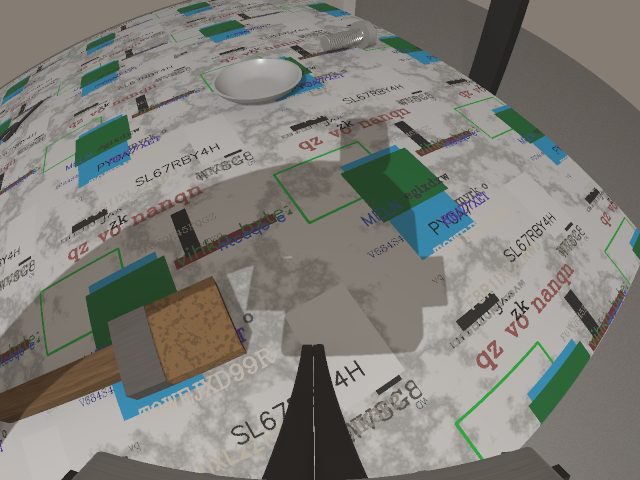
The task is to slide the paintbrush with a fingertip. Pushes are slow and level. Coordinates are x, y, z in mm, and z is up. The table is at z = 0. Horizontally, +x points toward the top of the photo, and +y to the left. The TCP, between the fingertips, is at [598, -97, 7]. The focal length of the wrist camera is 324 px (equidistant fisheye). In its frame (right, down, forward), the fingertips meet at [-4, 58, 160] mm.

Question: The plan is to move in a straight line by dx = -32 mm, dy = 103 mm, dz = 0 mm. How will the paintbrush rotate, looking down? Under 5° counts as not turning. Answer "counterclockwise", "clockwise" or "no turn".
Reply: no turn

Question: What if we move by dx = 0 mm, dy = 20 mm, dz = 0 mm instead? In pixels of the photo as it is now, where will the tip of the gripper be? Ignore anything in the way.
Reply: [274, 351]

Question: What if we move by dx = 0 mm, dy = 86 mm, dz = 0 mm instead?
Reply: [159, 342]
